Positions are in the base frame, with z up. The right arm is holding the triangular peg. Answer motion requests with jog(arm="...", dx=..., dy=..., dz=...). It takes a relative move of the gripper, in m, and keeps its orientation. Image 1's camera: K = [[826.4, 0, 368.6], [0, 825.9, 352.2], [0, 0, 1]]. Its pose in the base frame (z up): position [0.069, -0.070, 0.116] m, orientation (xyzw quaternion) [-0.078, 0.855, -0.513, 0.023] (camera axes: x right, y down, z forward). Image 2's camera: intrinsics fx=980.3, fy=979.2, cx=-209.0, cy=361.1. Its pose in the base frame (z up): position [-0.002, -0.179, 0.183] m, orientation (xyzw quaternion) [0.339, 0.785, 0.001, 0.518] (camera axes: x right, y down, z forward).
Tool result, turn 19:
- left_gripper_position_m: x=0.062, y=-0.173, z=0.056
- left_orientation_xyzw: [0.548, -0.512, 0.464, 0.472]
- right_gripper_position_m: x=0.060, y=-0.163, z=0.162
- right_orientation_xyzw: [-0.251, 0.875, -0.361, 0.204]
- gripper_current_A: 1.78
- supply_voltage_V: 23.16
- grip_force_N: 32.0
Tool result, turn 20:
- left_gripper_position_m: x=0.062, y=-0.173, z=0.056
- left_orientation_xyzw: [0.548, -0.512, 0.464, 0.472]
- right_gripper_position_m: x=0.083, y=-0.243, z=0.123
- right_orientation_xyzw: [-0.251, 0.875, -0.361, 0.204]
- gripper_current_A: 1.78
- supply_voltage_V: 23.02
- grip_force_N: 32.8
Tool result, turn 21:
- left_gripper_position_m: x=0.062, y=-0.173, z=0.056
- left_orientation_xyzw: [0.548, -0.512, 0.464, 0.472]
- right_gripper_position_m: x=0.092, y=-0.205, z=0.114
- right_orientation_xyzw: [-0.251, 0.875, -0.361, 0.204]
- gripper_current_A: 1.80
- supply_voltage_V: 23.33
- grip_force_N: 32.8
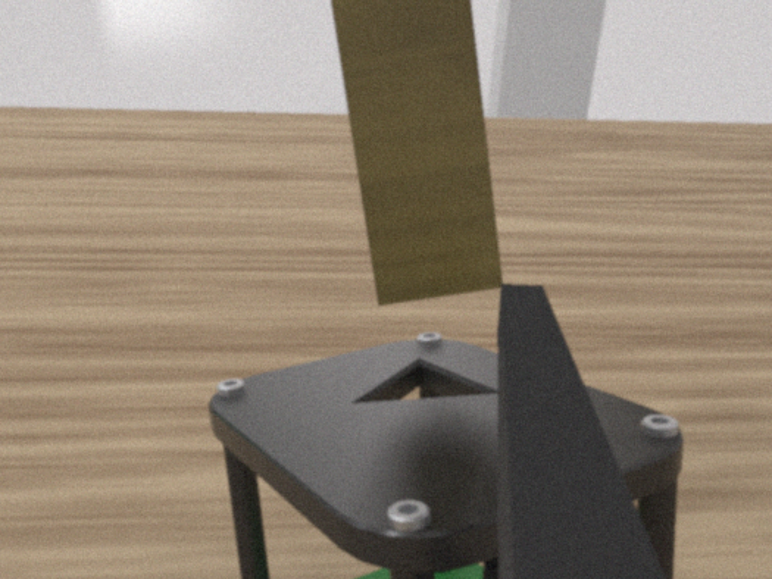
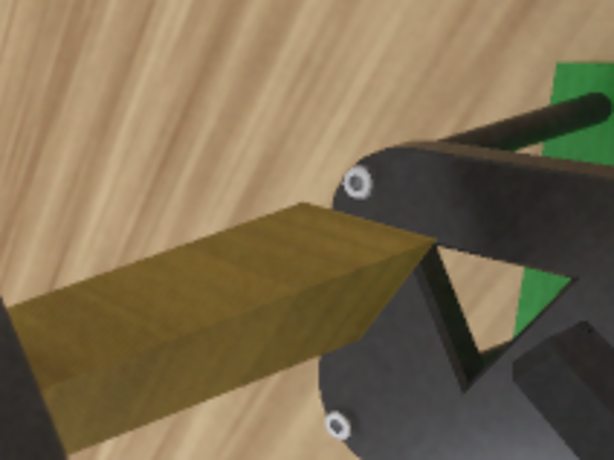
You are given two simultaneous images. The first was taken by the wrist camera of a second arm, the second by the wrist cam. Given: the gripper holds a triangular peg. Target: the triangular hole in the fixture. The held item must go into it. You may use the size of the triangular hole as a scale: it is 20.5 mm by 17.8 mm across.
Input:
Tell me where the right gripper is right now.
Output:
x=0.092, y=-0.205, z=0.114
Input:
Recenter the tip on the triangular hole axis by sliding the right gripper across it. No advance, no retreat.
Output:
jog(arm="right", dx=0.002, dy=0.009, dz=0.001)
